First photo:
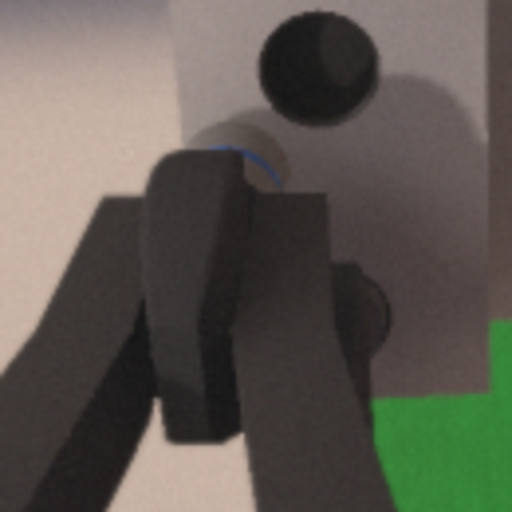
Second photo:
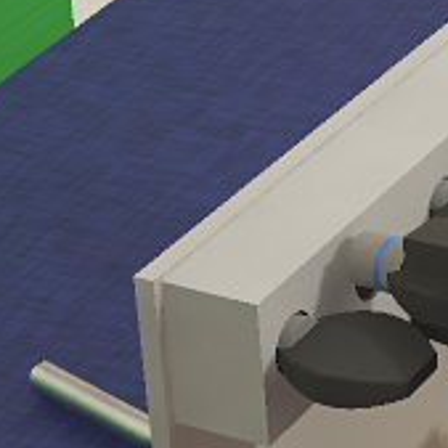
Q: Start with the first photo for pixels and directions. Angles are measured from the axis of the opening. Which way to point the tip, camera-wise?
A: Away from the camera.
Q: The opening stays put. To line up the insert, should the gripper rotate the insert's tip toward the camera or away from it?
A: Rotate the tip 5° away from the camera.
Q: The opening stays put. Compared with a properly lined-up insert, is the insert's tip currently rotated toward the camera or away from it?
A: The tip is rotated 5° toward the camera.
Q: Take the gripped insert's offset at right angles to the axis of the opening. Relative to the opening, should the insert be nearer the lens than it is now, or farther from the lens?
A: Nearer
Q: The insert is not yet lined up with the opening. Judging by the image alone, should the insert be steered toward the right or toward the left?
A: Toward the right
